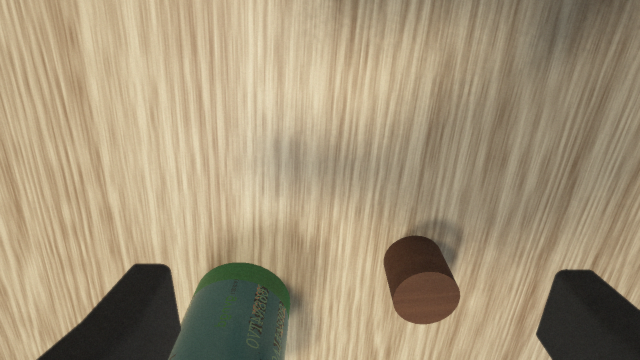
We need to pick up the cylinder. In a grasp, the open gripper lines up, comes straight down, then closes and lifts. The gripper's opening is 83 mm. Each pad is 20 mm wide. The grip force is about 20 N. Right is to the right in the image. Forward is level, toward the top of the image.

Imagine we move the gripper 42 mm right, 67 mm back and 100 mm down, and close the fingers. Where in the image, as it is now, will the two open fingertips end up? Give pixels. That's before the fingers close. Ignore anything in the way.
(338, 268) and (494, 271)

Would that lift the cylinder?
Yes.
